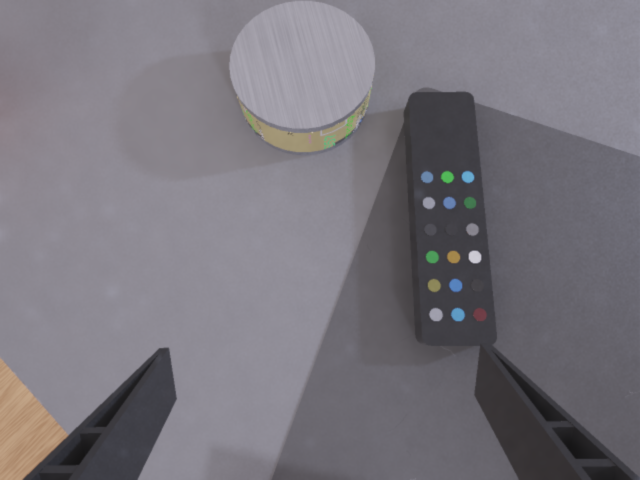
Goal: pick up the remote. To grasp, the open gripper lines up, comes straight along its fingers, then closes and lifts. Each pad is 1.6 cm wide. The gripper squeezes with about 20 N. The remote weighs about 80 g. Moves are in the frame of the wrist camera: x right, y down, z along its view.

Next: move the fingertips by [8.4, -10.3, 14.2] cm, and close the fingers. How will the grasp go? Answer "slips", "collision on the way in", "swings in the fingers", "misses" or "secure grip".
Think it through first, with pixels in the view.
Open fingertips: [389, 134] and [519, 132]
Their height above the table: 0.7 cm
Way in: clear.
The fingers overlap it by 1.5 cm from their tips.
Width at the pads: 4.2 cm
Once gripped, the pads press on it about 5° from head-on.
Weight: about 80 g
Center of mass: [445, 213]
The pads can hold that.
Answer: secure grip

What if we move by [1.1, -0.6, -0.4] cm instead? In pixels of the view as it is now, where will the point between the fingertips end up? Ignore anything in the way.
[368, 354]

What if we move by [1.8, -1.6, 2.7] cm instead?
[377, 296]
